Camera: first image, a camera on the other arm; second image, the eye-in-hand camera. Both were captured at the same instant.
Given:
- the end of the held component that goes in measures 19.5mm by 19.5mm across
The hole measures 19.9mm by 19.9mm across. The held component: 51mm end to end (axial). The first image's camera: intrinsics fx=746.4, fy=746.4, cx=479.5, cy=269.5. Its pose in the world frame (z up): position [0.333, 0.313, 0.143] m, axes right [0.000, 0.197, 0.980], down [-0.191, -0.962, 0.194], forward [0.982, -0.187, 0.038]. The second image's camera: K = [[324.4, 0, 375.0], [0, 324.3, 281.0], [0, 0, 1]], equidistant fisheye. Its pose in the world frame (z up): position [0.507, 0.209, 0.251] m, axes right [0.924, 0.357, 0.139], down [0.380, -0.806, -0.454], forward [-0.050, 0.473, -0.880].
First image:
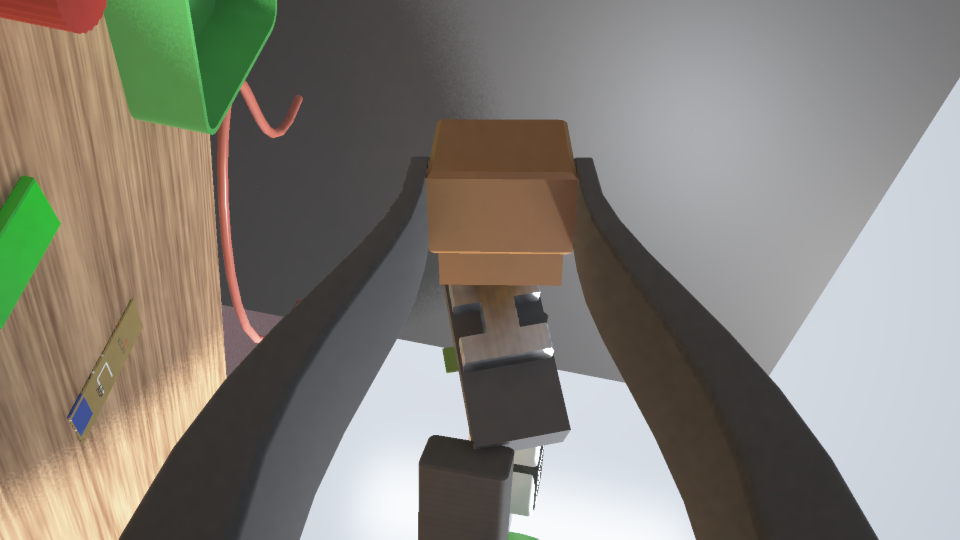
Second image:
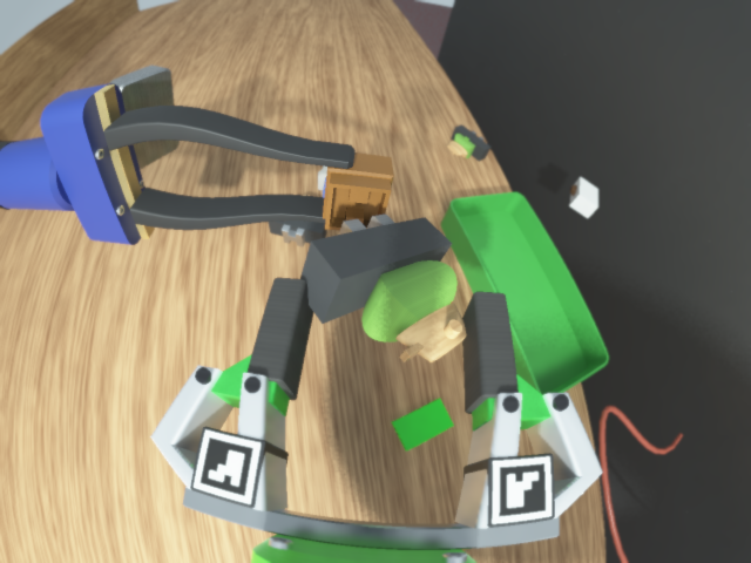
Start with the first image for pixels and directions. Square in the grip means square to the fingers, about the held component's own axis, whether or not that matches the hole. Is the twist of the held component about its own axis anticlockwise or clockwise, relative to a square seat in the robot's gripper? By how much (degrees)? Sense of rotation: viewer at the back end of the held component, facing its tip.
clockwise, 26 deg

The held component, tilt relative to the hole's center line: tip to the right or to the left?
right

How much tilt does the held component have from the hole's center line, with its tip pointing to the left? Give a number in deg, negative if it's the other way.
-2

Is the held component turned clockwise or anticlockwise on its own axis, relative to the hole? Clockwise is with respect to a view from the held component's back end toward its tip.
clockwise

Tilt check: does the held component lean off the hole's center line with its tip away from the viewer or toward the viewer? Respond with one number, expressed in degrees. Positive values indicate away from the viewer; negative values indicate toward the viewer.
-35

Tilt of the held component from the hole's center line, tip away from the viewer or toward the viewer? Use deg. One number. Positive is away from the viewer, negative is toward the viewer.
-35

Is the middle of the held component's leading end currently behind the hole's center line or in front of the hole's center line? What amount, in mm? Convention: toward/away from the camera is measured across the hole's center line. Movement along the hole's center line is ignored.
0 mm

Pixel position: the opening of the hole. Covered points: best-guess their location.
[500, 253]

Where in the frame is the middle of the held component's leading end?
[500, 314]

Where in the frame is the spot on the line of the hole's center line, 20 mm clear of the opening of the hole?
[499, 331]

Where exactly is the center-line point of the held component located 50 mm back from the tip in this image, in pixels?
[494, 372]

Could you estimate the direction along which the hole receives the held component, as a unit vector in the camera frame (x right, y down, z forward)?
[-0.01, -0.84, -0.54]

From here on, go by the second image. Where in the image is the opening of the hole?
[356, 210]

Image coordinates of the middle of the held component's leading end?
[356, 237]

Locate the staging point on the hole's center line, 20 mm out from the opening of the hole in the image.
[356, 246]

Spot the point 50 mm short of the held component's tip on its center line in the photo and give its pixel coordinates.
[449, 344]

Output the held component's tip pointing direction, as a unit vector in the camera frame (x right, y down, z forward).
[-0.59, -0.71, 0.38]

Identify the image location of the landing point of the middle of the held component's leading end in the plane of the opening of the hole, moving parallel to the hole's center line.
[356, 210]

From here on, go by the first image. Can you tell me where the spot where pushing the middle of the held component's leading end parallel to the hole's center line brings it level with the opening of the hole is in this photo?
[500, 253]
